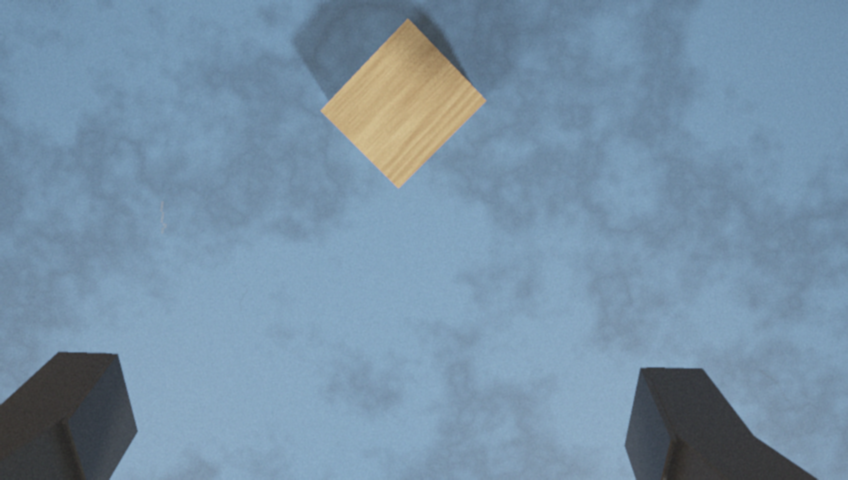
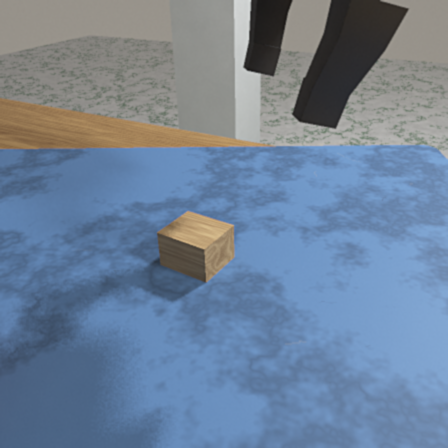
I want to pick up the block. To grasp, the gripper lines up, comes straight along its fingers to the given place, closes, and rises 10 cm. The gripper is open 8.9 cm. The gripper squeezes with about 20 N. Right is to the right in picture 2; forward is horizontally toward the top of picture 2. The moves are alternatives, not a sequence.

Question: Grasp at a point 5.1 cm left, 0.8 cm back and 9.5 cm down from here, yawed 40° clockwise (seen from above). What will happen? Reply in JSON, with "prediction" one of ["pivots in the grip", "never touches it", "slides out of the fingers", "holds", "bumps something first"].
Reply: {"prediction": "holds"}

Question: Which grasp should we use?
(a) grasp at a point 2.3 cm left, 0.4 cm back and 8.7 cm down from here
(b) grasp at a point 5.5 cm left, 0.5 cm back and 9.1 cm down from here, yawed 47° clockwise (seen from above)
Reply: (b)

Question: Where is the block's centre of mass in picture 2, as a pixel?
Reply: (196, 245)

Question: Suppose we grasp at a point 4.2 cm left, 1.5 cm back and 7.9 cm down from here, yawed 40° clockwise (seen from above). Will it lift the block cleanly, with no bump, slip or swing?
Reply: Yes.

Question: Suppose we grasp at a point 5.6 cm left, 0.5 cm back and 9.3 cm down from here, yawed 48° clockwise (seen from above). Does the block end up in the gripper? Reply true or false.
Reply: true

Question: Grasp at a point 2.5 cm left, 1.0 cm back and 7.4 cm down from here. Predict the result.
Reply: The fingers miss it, and close on air.

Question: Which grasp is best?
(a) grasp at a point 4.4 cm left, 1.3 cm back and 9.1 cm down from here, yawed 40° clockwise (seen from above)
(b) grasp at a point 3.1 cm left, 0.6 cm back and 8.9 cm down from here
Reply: (a)

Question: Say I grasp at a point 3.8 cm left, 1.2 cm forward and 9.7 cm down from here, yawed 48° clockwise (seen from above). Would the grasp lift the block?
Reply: Yes
